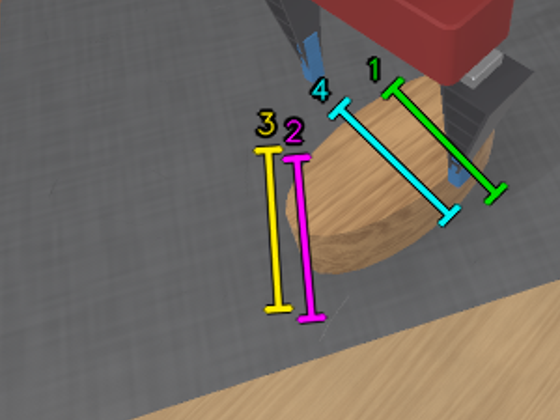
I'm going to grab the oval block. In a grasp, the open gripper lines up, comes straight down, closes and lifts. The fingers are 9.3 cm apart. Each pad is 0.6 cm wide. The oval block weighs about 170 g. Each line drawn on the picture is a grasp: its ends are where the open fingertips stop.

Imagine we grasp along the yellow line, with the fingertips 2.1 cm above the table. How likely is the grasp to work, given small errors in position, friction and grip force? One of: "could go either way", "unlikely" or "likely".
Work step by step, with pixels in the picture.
Open fingertips: (268, 150) and (278, 308)
Way in: clear.
Between the pads: nothing. They close 0.7 cm to the side of it.
Answer: unlikely
